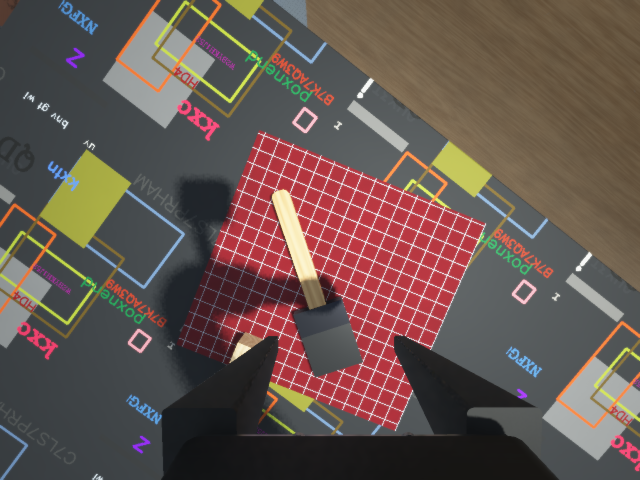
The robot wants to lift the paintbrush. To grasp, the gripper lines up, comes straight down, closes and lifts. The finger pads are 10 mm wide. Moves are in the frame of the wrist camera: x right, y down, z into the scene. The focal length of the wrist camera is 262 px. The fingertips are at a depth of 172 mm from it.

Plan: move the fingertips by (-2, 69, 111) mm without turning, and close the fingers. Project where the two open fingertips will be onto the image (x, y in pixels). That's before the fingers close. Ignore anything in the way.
(292, 366) and (363, 366)

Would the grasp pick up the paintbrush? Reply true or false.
false
